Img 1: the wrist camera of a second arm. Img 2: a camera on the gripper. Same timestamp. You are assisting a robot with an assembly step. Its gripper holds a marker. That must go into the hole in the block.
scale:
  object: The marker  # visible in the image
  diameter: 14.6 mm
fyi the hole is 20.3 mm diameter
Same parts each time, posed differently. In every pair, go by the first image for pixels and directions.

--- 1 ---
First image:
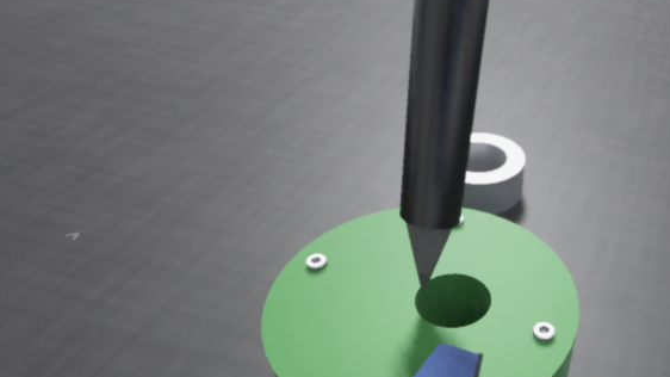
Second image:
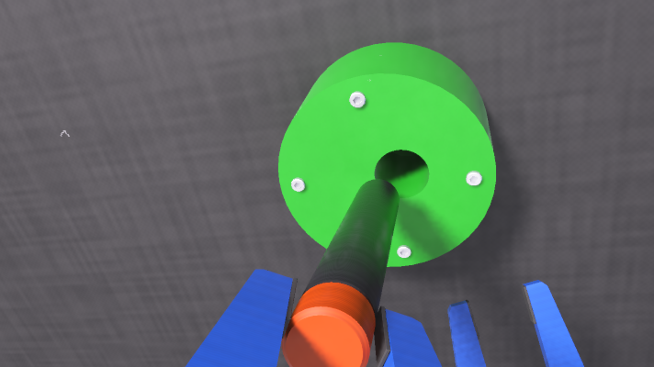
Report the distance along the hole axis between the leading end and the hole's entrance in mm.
4.4 mm

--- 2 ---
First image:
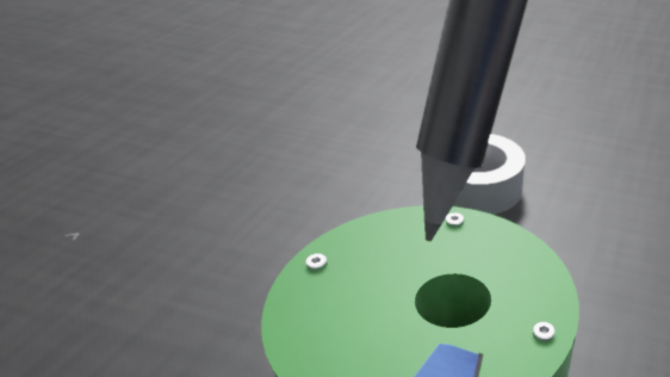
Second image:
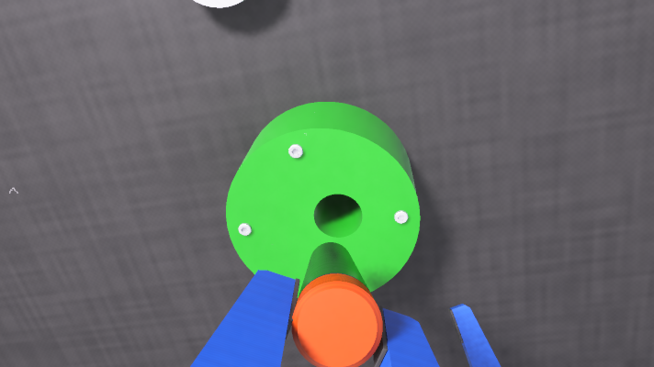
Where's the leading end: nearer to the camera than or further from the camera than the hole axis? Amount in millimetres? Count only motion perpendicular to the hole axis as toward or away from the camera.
4.0 mm nearer
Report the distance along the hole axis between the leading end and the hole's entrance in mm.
23.6 mm

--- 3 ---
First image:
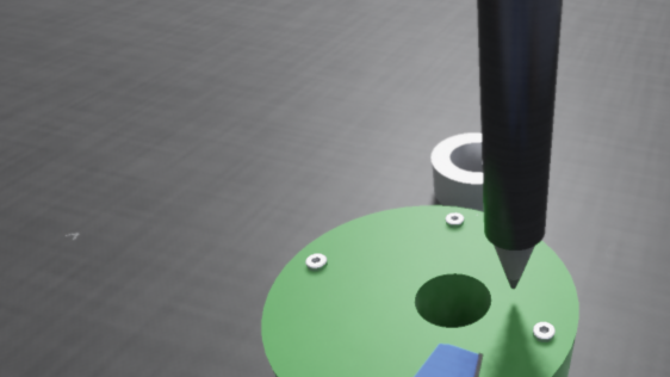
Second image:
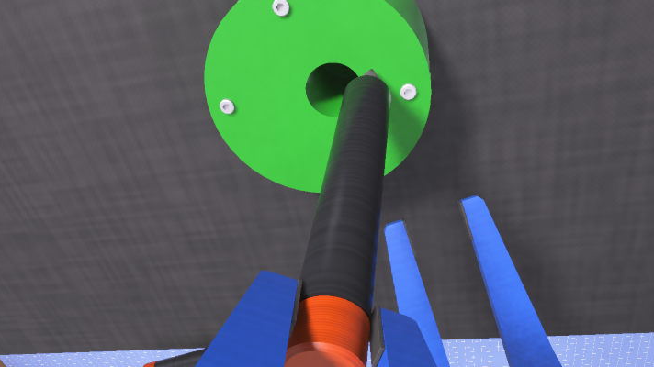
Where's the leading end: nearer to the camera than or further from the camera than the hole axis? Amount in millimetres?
1.3 mm further
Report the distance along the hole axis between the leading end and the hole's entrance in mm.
3.4 mm

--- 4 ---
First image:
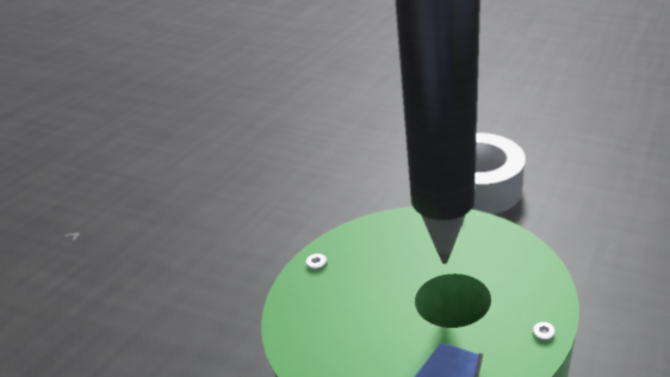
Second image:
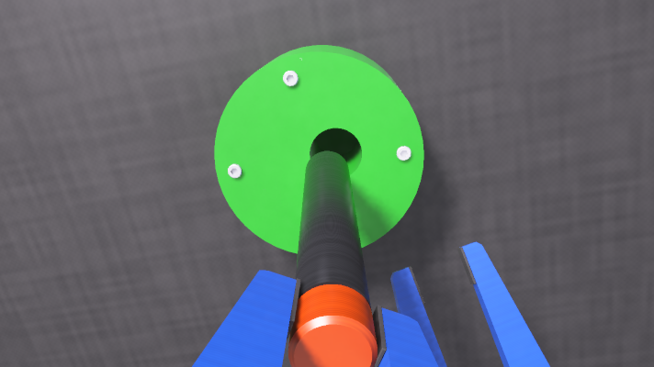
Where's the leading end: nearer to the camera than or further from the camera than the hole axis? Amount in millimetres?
3.2 mm further
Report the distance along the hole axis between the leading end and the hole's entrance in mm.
10.3 mm
